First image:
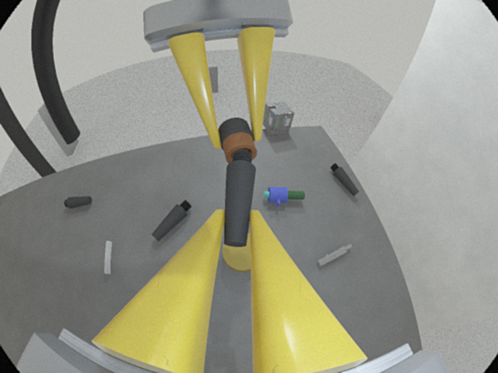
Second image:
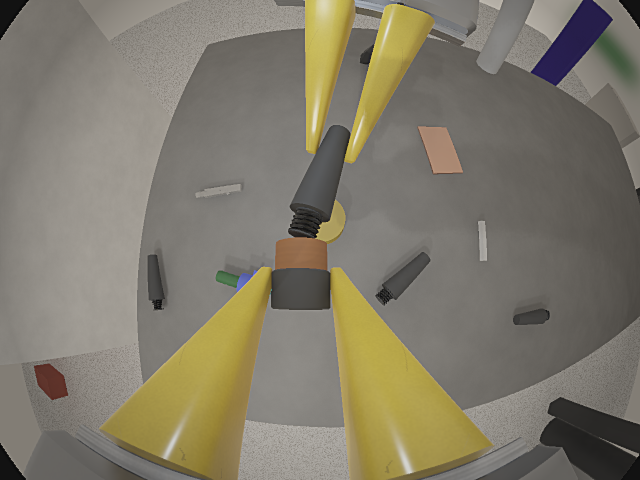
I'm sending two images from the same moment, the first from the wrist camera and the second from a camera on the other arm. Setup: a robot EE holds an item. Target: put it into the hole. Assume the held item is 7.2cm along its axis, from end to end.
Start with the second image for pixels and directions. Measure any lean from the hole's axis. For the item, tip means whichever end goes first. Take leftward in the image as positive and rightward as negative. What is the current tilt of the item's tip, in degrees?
18°
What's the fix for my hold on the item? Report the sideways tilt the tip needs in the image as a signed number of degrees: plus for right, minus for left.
18°
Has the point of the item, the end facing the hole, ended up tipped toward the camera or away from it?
Away from it
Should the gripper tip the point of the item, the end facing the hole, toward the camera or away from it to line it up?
Toward the camera
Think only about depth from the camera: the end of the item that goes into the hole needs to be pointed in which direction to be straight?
Toward the camera
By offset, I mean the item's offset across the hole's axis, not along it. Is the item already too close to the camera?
Yes
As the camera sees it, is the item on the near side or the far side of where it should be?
the near side
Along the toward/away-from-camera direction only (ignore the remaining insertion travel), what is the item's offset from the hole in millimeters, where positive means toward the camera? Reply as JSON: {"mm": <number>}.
{"mm": 3.7}
